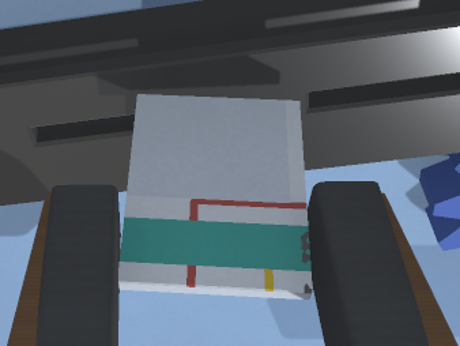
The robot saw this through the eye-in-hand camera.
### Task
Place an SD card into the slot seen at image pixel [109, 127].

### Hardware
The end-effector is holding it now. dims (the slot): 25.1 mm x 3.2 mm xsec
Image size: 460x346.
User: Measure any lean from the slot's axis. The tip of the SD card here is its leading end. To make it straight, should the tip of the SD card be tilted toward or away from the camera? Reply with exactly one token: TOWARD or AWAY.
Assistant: AWAY
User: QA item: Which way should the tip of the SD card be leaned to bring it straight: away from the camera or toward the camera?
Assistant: The tip should be leaned 9° away from the camera.
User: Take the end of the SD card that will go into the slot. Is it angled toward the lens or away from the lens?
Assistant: Toward the lens
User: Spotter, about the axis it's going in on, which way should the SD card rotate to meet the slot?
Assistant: Counterclockwise
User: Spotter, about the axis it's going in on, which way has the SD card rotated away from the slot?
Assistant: Clockwise
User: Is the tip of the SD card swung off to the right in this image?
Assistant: Yes.
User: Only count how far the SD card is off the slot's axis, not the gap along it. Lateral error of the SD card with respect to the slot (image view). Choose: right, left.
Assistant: Right
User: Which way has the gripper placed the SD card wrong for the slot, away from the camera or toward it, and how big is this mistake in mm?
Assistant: Toward the camera, 7 mm.
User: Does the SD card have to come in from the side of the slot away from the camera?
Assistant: No
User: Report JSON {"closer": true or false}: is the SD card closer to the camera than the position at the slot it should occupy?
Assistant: {"closer": true}
